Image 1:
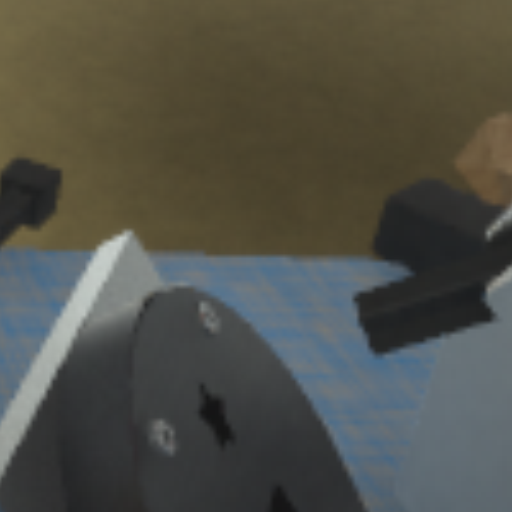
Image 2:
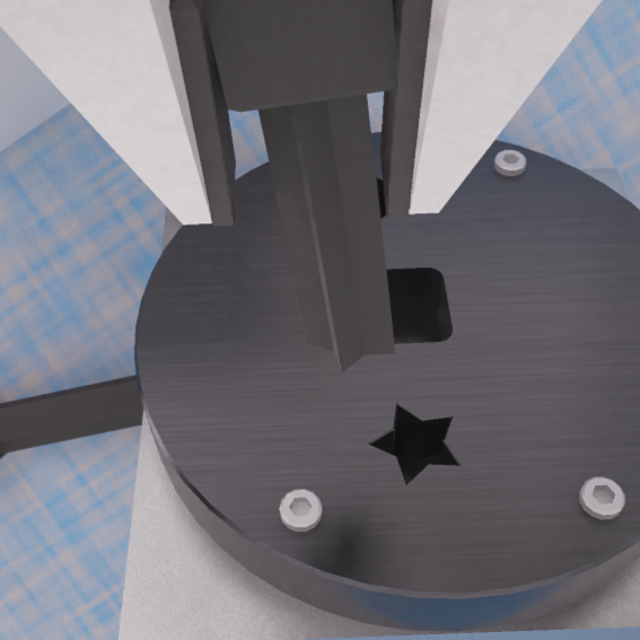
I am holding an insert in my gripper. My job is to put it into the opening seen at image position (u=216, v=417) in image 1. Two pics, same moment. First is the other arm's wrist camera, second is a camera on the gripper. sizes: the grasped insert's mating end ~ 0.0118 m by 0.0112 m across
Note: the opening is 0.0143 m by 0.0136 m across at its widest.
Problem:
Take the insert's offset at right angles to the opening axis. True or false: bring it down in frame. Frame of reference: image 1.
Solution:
True
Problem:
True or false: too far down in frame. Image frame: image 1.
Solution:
False
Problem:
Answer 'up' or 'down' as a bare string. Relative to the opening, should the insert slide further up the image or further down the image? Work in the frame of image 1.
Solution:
down
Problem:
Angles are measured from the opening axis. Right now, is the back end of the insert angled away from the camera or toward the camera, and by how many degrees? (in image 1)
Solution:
Away from the camera, 9 degrees
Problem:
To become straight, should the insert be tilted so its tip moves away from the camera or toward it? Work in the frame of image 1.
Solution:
It should be tilted so its tip moves away from the camera.
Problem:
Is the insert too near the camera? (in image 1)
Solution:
No
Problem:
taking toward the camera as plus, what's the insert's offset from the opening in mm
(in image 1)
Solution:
-9.0 mm
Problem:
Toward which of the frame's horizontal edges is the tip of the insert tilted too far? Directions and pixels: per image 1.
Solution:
Toward the top edge
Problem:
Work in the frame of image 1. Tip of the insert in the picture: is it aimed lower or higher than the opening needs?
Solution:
higher
